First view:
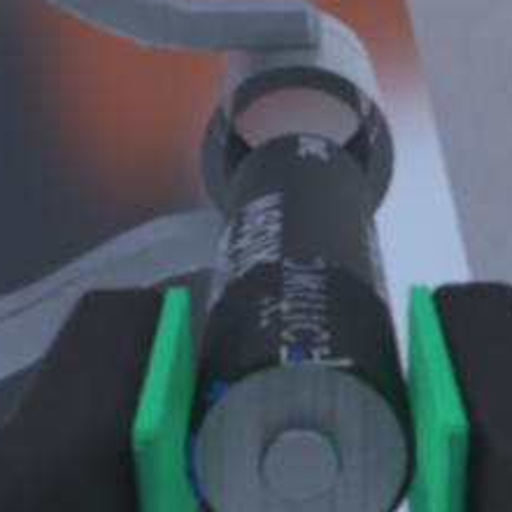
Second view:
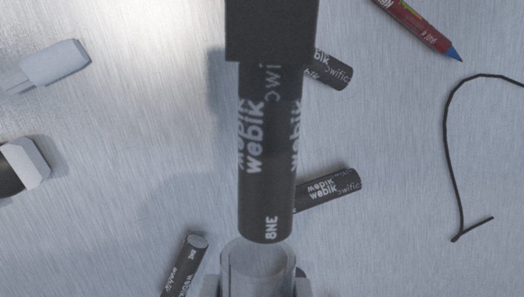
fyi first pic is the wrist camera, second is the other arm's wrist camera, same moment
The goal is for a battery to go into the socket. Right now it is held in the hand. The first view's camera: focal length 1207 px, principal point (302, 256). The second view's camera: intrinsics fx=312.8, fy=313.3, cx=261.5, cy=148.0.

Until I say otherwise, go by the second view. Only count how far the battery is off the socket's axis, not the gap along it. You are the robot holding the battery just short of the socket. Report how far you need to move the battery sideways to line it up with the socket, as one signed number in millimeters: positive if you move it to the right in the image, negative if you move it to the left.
-1.9 mm
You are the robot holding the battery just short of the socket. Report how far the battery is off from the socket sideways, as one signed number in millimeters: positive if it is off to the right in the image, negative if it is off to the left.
+1.9 mm
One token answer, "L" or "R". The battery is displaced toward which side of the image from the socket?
R
